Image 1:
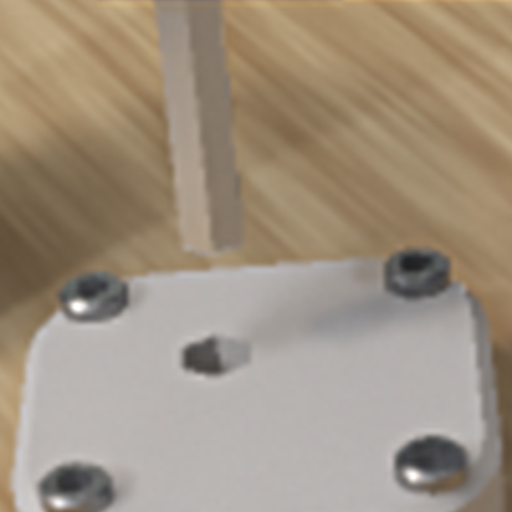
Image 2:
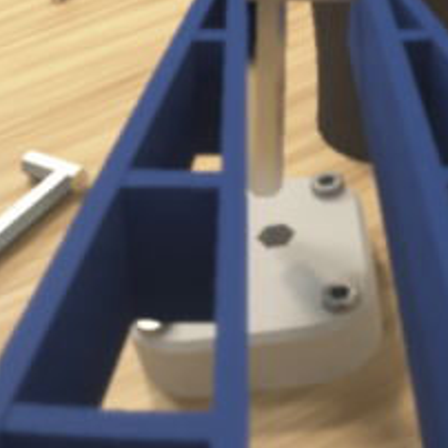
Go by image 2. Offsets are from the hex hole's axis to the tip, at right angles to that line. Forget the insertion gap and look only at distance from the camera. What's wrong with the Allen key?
Too close to the camera.
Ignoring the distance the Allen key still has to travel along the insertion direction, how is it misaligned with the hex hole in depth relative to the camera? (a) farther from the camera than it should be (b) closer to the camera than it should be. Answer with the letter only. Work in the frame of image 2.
b
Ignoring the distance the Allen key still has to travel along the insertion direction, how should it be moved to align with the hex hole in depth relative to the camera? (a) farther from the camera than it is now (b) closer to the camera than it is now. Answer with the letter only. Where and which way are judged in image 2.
a
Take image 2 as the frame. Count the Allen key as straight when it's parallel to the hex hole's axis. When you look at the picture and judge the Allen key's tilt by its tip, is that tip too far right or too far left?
The tip is too far left.
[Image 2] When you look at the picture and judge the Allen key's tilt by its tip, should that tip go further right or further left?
The tip should go further right.
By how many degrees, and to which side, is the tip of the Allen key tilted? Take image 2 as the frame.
10° to the left
